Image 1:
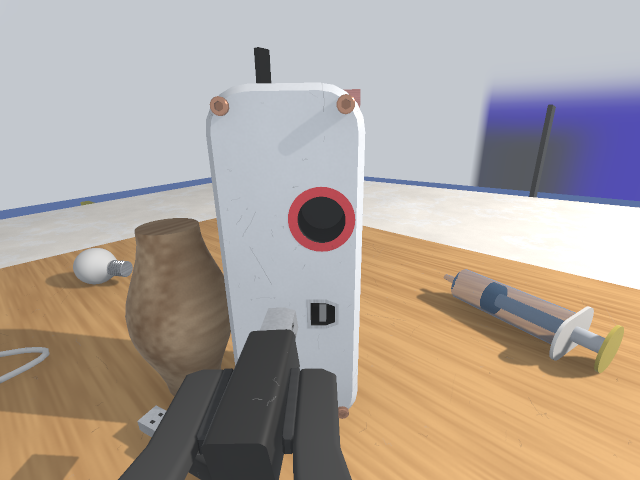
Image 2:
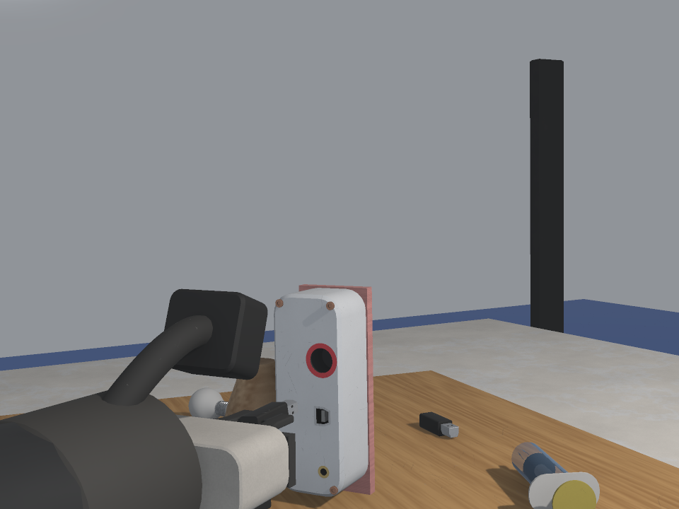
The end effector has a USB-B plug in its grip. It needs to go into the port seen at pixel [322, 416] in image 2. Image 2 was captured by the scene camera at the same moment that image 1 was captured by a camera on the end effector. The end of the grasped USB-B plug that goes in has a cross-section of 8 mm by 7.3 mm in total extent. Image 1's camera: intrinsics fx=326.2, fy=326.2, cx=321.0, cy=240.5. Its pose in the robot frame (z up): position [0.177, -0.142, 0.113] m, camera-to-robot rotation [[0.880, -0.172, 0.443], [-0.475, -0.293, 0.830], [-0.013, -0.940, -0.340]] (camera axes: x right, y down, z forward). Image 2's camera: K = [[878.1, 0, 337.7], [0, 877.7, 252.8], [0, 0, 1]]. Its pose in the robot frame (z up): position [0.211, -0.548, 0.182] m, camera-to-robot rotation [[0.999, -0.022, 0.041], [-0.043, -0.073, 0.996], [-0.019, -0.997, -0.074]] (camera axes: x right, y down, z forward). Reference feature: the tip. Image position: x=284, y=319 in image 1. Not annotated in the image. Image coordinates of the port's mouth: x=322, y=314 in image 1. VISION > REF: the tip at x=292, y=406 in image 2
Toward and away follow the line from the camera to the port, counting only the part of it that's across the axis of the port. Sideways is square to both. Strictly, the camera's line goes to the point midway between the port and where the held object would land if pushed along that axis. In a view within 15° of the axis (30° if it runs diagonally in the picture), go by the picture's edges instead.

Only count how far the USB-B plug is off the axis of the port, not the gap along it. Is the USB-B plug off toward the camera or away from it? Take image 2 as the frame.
away
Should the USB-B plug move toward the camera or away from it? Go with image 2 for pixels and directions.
toward
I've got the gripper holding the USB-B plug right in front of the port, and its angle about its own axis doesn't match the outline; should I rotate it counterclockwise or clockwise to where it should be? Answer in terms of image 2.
Rotate it 6° clockwise.
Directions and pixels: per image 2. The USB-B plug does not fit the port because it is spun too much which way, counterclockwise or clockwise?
counterclockwise
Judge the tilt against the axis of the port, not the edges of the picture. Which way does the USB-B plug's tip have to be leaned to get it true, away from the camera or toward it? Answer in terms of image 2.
Away
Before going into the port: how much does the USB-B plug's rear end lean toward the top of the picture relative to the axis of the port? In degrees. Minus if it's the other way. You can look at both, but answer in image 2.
-1
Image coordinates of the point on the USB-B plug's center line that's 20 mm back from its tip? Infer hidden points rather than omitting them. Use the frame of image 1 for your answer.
x=267, y=374
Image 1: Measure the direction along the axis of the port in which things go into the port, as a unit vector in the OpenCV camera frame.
[0.03, -0.34, 0.94]
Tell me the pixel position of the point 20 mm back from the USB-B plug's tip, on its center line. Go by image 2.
x=272, y=416
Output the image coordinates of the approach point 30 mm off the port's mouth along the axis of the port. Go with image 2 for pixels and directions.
x=295, y=429
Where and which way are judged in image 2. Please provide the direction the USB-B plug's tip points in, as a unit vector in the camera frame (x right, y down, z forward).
[0.50, -0.12, 0.86]
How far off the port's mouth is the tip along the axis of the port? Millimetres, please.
15.4 mm
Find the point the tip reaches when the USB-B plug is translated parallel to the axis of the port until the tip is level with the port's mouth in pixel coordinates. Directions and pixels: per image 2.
x=306, y=400
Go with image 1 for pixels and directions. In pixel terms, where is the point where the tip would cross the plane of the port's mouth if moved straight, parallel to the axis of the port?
x=290, y=291
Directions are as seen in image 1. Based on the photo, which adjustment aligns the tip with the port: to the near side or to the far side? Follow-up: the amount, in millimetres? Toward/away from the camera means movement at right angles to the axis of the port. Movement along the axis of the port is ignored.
far side, 6.6 mm
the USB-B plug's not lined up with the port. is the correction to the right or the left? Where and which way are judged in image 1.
to the right
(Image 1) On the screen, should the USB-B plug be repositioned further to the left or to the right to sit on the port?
It should be repositioned further to the right.
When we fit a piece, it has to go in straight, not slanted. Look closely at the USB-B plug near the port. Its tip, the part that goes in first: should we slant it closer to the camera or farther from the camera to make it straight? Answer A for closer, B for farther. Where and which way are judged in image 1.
B
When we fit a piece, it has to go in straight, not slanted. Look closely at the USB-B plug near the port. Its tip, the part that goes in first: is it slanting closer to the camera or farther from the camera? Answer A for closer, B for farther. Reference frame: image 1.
A
